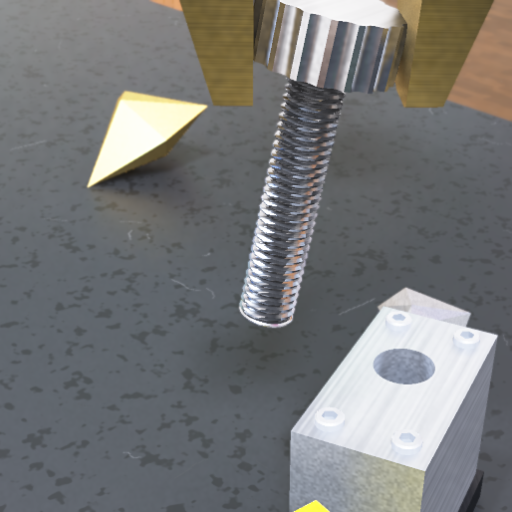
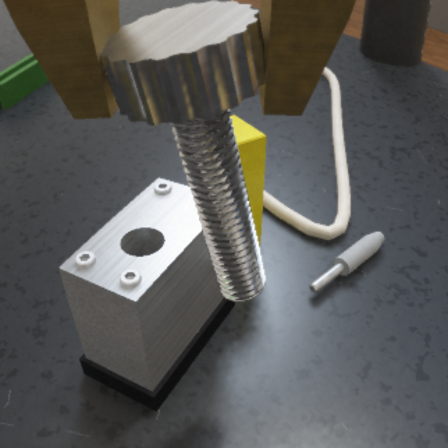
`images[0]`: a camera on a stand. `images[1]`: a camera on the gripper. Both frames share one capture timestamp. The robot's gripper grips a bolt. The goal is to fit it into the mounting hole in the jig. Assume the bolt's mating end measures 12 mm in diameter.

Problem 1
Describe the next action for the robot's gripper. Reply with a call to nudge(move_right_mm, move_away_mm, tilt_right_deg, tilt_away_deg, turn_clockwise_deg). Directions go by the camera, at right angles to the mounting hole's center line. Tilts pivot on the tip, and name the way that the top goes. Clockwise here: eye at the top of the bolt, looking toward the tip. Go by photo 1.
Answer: nudge(29.8, -15.2, -11, -4, 0)
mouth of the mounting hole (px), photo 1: (404, 366)
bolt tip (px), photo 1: (265, 314)
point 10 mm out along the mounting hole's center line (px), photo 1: (408, 325)
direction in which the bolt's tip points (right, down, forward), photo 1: [-0.23, 0.83, 0.50]
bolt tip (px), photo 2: (242, 285)
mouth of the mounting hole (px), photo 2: (142, 241)
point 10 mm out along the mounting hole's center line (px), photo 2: (138, 212)
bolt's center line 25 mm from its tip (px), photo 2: (223, 208)
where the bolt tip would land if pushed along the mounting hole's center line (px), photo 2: (242, 288)
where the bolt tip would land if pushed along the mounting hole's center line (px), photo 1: (265, 319)
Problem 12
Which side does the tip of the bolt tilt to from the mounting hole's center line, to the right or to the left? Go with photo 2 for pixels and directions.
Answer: right
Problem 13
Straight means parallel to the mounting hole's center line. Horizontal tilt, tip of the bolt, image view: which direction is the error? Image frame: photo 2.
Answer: Right
